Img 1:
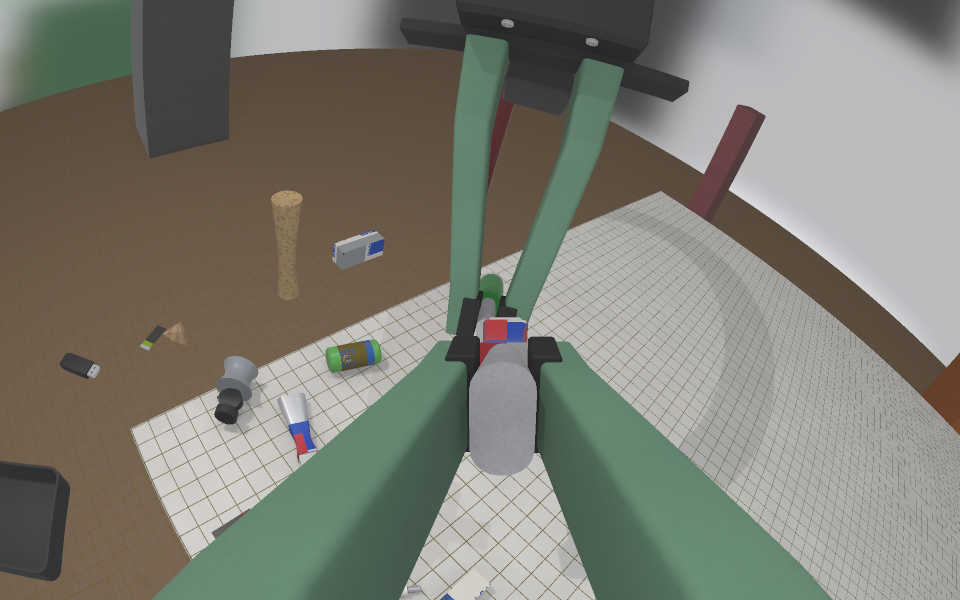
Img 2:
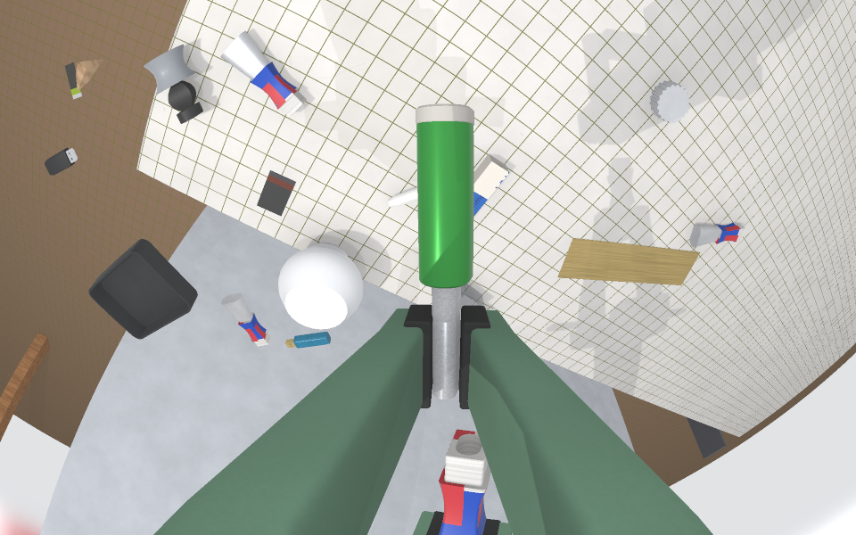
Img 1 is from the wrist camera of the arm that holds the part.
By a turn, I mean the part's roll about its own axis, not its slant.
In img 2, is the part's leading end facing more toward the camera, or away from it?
Toward
